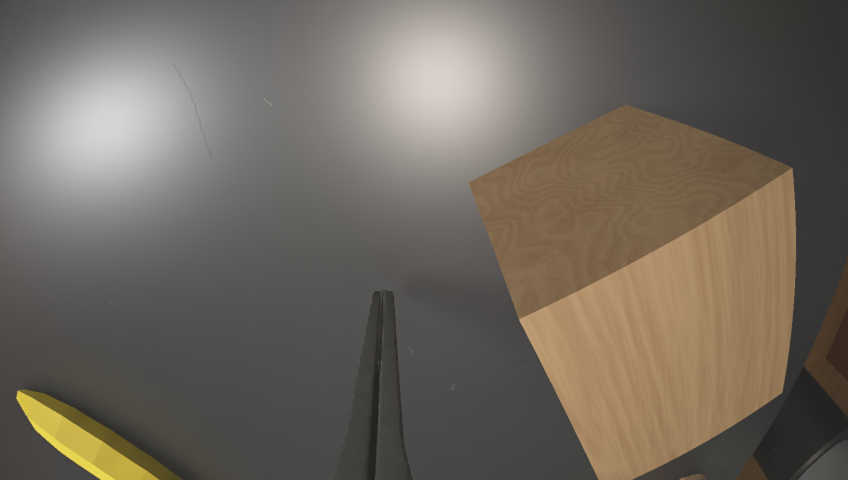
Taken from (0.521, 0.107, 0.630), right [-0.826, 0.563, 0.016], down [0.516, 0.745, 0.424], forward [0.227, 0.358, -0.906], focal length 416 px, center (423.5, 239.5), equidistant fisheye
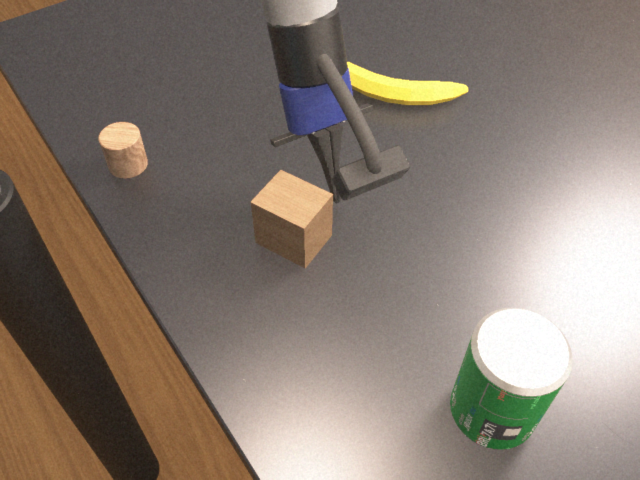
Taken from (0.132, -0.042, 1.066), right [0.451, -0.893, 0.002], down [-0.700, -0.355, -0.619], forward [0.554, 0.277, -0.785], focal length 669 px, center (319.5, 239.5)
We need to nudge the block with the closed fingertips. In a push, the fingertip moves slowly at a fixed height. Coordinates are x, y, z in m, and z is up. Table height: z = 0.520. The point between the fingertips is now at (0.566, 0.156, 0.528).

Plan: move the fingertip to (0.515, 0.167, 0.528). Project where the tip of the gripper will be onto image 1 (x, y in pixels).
(557, 234)

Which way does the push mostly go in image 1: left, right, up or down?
right

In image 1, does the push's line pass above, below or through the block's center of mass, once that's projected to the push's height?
Above it

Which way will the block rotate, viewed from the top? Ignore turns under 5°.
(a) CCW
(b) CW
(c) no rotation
b

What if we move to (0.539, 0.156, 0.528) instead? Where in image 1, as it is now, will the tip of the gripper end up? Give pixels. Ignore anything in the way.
(465, 248)

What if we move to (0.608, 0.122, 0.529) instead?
(212, 283)
